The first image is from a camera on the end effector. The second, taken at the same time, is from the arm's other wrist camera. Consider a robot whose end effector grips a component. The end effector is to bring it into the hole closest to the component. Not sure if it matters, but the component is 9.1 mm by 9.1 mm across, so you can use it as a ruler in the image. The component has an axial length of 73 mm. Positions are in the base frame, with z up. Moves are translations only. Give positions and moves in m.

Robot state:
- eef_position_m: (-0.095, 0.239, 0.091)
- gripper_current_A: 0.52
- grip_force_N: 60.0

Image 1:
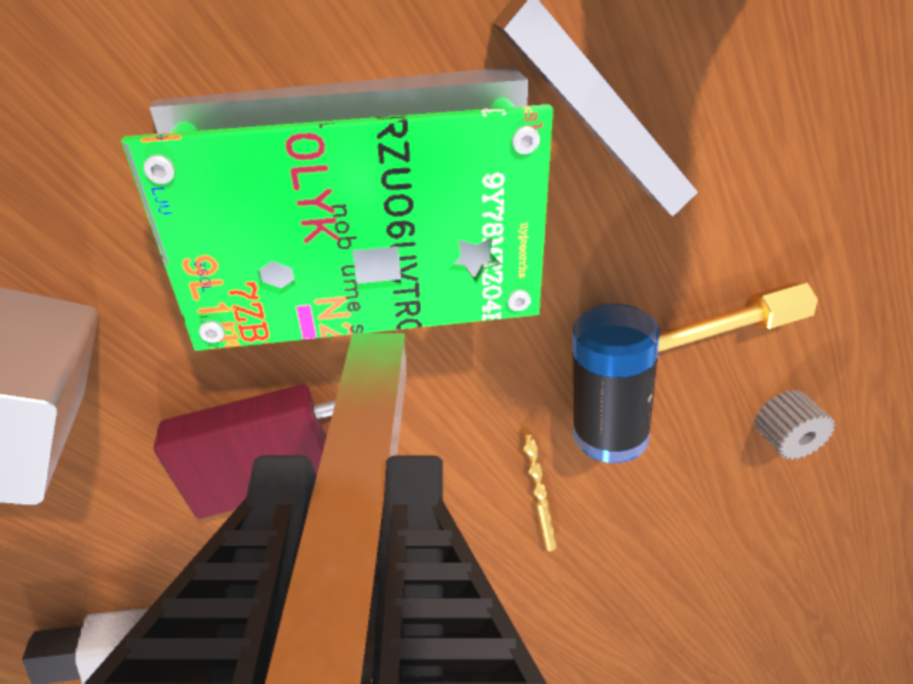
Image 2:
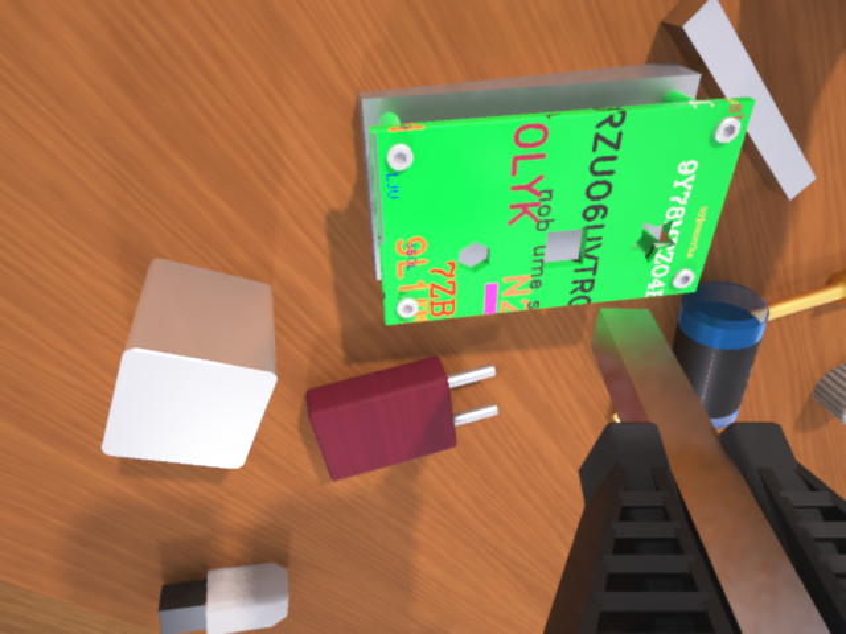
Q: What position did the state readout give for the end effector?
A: (-0.095, 0.239, 0.091)

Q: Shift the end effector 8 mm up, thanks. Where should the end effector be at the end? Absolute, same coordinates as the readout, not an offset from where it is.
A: (-0.095, 0.239, 0.099)
